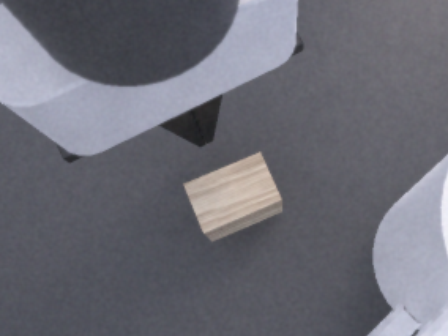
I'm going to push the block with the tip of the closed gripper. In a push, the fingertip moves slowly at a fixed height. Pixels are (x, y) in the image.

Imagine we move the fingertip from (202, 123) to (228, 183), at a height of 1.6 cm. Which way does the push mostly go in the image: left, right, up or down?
down

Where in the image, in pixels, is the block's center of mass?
(235, 198)

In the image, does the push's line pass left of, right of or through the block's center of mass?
Through it

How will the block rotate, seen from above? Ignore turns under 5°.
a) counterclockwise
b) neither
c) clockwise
b
